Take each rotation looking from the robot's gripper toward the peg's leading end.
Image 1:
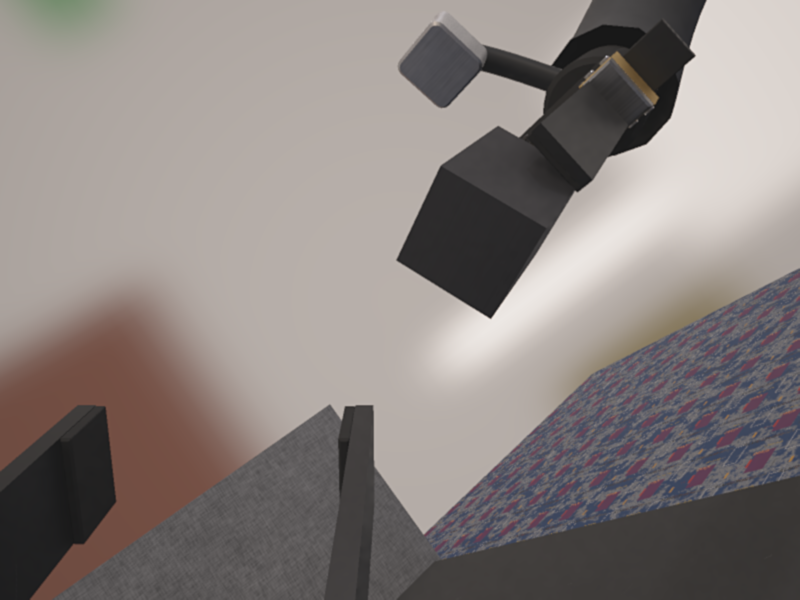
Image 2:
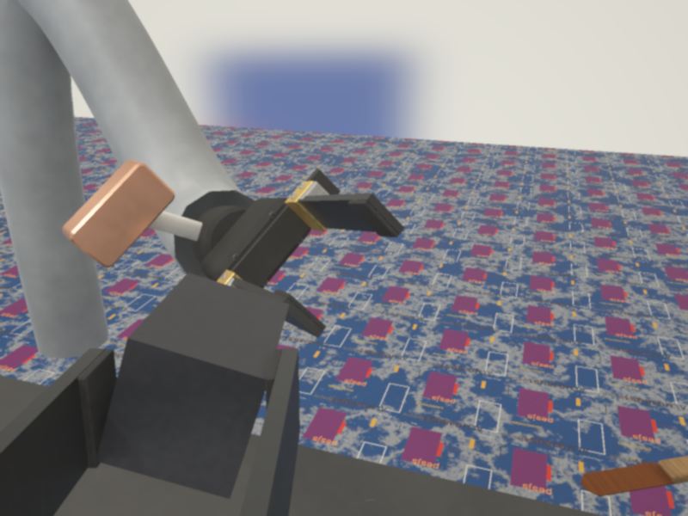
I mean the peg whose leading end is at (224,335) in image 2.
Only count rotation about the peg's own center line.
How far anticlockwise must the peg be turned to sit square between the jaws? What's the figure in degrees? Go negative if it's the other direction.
18.4
